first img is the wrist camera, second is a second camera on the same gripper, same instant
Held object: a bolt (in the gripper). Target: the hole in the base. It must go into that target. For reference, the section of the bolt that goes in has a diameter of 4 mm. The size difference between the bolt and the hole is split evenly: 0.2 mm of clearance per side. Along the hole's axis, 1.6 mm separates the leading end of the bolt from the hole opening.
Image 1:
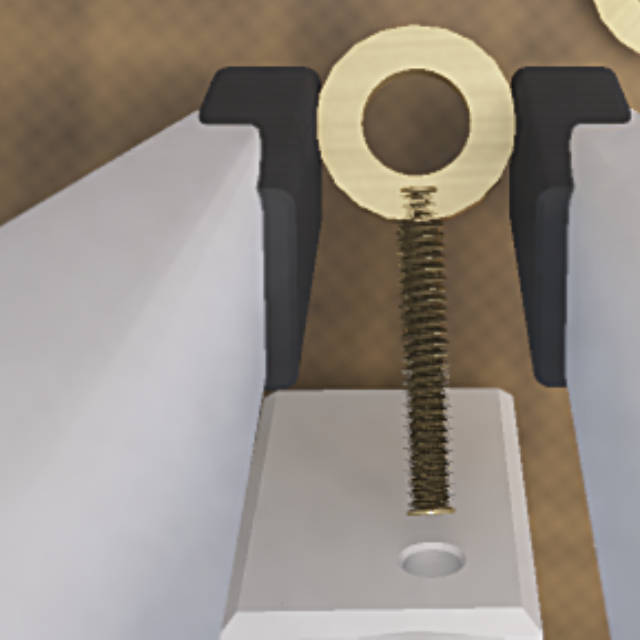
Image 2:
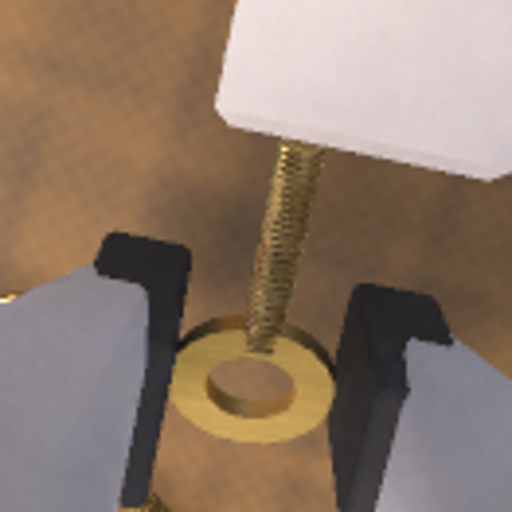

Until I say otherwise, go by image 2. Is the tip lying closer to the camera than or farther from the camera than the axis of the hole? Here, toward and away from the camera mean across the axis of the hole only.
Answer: farther

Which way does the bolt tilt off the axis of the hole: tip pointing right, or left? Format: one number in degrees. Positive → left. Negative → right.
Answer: 0

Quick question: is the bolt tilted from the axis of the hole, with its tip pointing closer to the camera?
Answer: yes
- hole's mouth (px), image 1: (432, 559)
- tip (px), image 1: (431, 514)
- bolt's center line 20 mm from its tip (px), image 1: (421, 254)
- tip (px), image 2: (304, 135)
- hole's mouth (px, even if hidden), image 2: (309, 126)
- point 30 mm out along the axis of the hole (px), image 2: (233, 463)
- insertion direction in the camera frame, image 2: [0.22, -0.94, -0.24]
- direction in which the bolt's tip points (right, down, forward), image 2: [0.18, -0.73, -0.66]
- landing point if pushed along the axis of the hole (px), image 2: (308, 117)
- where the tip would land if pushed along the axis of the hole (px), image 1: (431, 533)
